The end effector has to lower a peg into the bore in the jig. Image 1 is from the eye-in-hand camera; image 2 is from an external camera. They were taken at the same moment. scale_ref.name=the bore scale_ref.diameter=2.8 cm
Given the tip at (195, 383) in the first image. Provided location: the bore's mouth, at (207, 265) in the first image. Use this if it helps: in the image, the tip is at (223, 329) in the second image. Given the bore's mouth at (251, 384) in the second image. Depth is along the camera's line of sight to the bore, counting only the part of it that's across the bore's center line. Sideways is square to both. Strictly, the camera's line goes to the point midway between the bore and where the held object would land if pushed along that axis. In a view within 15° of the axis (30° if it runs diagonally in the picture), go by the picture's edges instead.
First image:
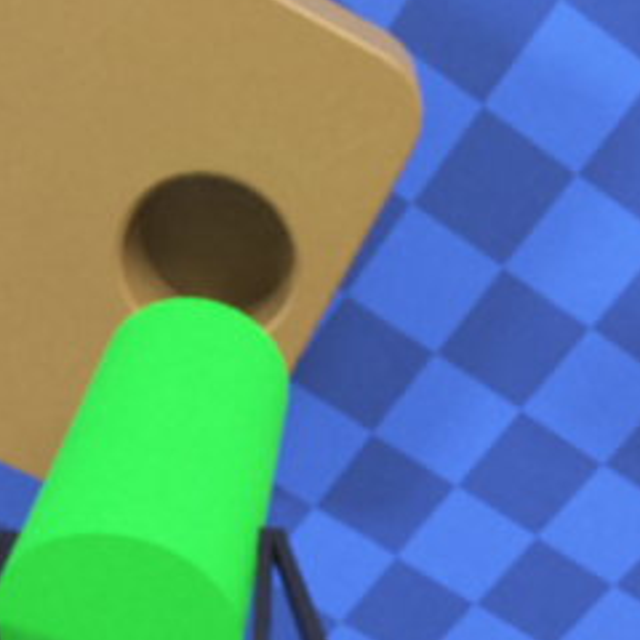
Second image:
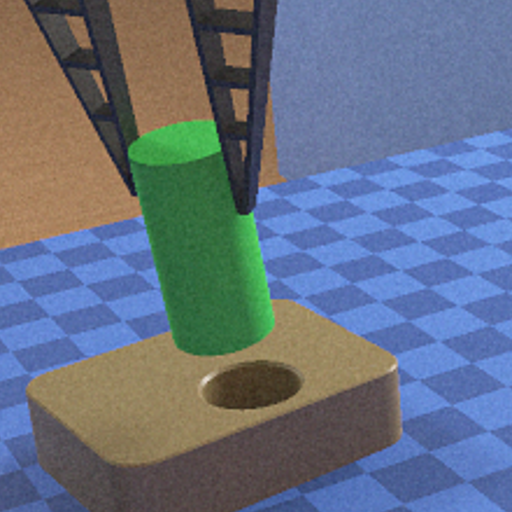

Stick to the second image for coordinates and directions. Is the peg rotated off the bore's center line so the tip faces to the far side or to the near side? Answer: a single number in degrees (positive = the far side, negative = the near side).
4

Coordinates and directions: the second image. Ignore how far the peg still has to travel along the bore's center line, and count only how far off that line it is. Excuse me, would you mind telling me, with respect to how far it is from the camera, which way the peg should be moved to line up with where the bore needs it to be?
Farther from the camera

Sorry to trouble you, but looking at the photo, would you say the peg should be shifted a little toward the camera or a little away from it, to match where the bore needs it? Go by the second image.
away

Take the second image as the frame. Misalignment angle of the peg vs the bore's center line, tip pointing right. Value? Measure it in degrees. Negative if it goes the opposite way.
5

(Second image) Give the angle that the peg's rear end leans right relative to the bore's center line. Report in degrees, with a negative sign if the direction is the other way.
-5

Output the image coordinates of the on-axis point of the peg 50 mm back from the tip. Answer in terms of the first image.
(124, 607)

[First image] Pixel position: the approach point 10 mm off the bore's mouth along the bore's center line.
(198, 286)

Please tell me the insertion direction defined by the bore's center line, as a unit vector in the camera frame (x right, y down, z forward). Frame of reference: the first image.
[0.04, -0.48, 0.88]

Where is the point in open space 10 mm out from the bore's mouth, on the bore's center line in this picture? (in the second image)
(247, 352)

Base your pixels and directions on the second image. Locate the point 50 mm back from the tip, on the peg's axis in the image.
(185, 156)

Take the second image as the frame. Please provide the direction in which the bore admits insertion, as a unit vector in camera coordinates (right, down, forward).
[0.06, 0.90, 0.42]

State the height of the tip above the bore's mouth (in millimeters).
22 mm

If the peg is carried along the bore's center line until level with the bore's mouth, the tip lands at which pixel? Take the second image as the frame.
(232, 401)

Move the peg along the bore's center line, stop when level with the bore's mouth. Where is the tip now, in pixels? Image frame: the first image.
(213, 328)
